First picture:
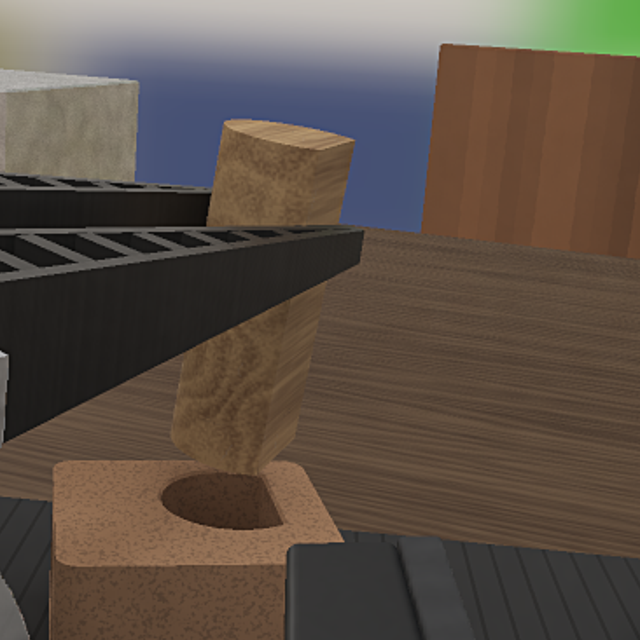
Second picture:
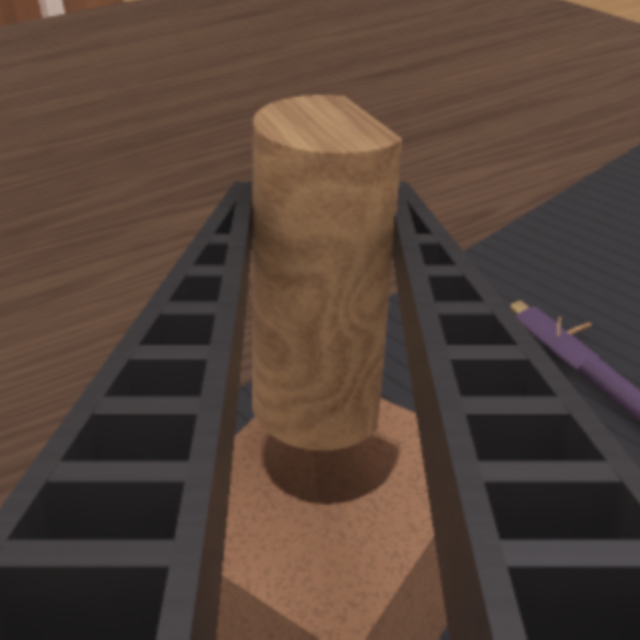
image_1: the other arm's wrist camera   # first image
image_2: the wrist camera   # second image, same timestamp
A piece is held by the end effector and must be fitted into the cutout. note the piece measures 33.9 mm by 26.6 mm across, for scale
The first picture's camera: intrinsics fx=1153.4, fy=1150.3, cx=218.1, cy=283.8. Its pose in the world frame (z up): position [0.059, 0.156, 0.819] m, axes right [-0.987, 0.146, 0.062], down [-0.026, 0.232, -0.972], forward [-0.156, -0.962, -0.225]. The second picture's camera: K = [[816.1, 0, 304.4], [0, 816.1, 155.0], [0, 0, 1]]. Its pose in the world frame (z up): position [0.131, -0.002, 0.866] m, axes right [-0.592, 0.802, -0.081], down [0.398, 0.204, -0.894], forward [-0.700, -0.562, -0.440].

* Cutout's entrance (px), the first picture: (232, 497)
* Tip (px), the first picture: (239, 443)
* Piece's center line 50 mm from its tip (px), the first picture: (276, 246)
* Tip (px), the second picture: (318, 401)
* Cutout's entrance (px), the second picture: (329, 446)
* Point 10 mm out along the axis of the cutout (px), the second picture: (327, 417)
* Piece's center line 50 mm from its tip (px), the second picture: (326, 228)
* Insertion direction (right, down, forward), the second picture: [0.08, 0.89, 0.44]
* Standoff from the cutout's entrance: 12.6 mm
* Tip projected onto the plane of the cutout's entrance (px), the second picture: (322, 438)
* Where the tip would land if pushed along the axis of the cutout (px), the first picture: (236, 491)
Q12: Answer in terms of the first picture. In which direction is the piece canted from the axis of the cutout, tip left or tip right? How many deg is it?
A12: Left, 6°
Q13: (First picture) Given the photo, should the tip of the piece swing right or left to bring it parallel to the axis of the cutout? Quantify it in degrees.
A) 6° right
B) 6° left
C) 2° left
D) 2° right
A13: A
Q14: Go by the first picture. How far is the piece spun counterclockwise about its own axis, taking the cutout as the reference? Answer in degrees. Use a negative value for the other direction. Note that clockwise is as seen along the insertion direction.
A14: -31
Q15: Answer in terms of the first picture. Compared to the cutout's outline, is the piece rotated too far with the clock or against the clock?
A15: with
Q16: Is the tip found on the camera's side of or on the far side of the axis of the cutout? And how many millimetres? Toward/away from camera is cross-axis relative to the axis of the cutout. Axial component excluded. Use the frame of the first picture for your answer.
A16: Far side, 3.6 mm
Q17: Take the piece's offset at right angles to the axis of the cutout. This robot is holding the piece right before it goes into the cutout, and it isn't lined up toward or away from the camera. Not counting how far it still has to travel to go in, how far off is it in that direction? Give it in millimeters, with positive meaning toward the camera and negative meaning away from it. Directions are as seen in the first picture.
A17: -3.6 mm
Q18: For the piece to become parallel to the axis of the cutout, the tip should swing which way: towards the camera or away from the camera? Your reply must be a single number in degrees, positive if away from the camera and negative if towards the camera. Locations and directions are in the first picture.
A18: -3
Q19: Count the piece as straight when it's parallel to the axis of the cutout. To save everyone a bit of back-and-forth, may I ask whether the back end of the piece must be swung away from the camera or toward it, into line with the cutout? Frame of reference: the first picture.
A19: Away
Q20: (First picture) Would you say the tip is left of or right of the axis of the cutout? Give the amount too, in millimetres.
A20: Right, 0.8 mm
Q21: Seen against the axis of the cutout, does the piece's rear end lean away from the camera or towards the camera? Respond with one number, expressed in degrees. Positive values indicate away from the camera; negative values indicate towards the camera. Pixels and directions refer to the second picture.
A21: +2
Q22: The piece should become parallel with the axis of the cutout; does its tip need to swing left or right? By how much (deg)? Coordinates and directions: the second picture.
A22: Right, 6°
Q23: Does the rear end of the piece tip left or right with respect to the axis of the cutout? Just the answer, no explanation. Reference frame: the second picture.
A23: Right
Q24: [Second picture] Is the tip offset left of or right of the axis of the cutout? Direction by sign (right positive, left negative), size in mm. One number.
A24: -1.7
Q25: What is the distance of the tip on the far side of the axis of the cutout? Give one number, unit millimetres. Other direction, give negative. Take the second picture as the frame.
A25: +3.2
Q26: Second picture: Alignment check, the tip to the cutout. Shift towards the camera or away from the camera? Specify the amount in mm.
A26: Towards, 3.2 mm
